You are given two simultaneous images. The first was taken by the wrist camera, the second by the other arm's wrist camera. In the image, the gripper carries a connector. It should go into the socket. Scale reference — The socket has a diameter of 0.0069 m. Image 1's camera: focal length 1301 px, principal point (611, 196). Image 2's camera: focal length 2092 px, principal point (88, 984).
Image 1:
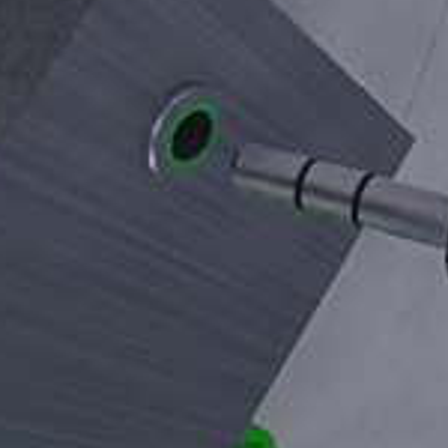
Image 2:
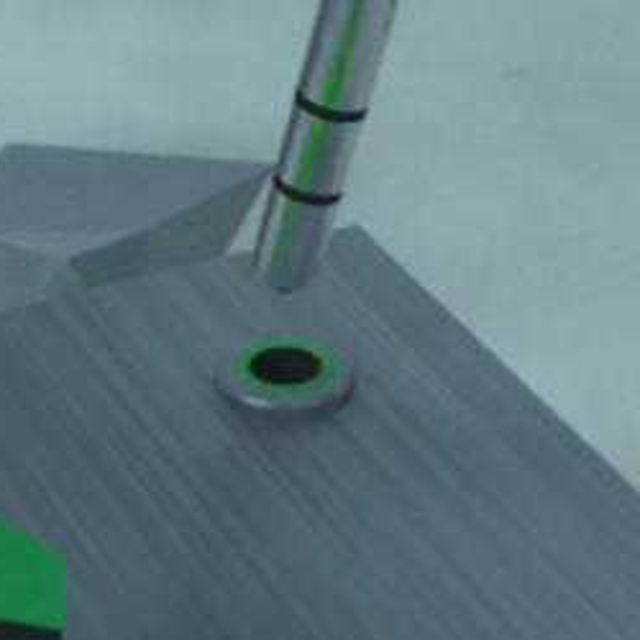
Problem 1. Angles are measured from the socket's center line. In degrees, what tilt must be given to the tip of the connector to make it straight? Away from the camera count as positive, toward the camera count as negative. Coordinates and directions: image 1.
+6°
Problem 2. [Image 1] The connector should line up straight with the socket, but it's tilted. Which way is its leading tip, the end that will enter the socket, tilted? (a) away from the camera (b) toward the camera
b
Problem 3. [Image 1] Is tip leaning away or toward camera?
toward
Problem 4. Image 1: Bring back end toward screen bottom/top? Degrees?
Toward screen bottom, 11°
